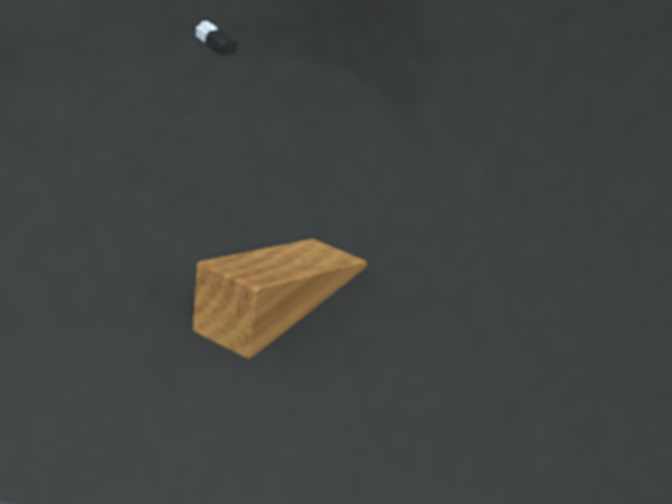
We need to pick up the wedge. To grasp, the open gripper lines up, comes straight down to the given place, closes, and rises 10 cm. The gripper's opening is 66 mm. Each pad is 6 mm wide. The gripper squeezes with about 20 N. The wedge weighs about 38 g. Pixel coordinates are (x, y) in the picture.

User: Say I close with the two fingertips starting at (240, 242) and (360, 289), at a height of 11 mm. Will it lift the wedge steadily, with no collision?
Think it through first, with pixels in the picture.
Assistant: Way in: clear.
The fingers overlap it by 6 mm from their tips.
Width at the pads: 31 mm
Once gripped, the pads press on it head-on.
Weight: about 38 g
Center of mass: (268, 288), 28 mm horizontally from the middle of where it's gripped
The pads can hold that.
Answer: Yes
